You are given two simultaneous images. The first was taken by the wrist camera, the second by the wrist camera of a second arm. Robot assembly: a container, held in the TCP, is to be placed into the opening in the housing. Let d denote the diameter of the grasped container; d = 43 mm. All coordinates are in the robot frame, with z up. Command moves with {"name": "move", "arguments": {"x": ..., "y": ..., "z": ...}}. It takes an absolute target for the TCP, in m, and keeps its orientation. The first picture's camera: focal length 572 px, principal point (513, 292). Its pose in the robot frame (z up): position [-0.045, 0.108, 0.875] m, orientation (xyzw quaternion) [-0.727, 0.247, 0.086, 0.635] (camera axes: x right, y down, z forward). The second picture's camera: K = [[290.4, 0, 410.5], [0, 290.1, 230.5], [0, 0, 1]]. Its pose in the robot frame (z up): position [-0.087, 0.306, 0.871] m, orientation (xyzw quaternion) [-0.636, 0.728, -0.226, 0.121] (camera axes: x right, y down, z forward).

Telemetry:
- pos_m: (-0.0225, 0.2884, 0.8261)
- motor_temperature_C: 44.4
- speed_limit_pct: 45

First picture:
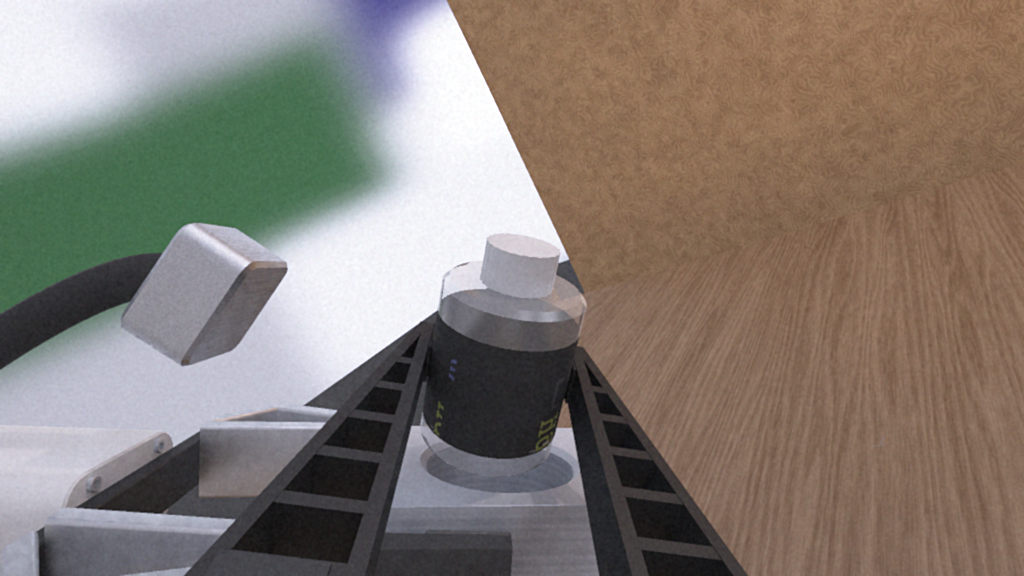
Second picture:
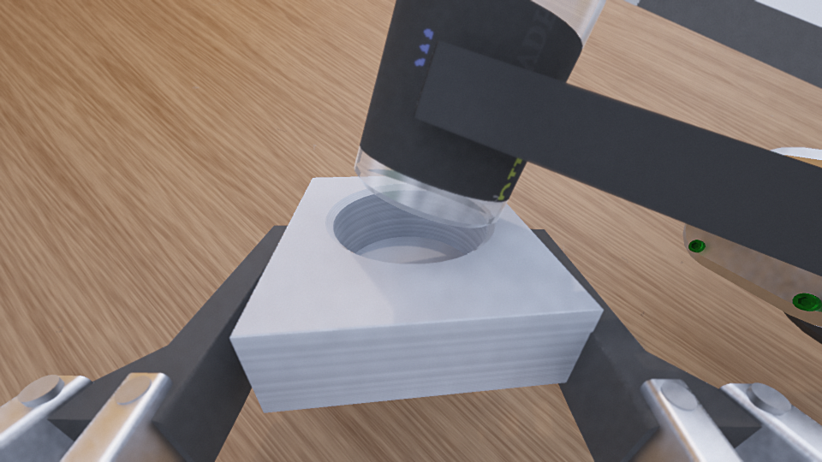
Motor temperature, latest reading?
44.4 C
